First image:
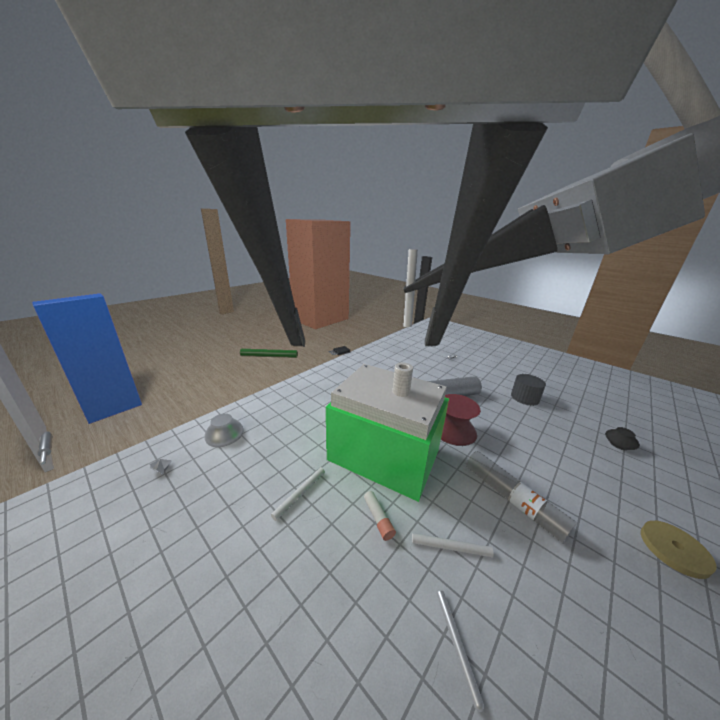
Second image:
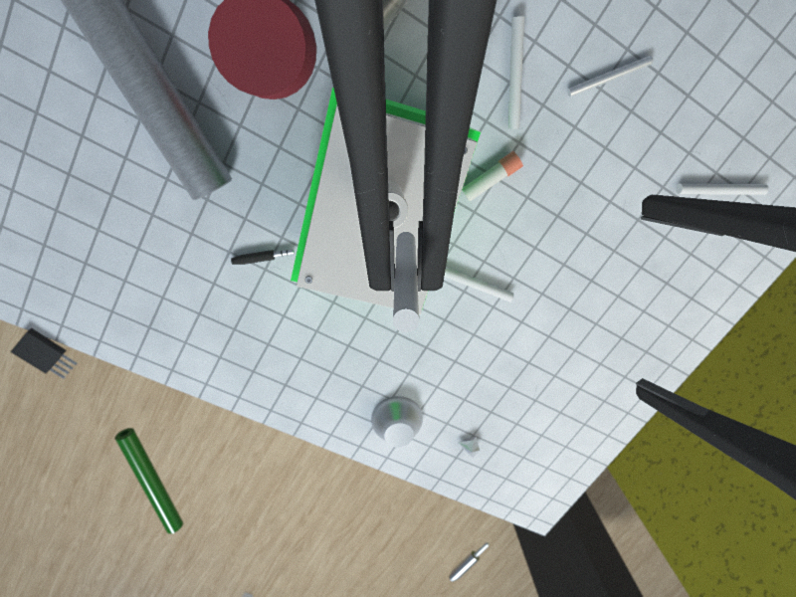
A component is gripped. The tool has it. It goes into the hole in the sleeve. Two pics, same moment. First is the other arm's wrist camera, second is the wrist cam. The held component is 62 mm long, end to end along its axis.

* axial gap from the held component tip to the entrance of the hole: 40.7 mm
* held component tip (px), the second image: (405, 240)
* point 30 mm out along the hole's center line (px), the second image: (394, 230)
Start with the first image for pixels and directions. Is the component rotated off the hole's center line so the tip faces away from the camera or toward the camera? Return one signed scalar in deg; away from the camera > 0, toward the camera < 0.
-5.4
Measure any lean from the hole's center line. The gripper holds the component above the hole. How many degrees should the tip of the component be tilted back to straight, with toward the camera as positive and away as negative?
-5.4°
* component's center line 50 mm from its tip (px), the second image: (406, 301)
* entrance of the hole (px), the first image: (404, 366)
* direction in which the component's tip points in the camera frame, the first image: [-0.02, 0.94, 0.34]
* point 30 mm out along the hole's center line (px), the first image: (407, 336)
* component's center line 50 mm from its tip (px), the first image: (412, 264)
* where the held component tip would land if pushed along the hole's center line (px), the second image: (397, 212)
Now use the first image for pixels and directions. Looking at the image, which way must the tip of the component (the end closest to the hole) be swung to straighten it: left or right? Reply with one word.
left
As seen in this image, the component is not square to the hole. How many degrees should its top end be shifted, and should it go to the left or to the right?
2.2 degrees, to the right
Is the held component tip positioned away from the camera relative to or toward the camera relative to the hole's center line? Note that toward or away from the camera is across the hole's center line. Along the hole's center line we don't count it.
toward
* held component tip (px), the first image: (407, 326)
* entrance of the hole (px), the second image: (389, 210)
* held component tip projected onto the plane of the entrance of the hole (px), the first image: (402, 368)
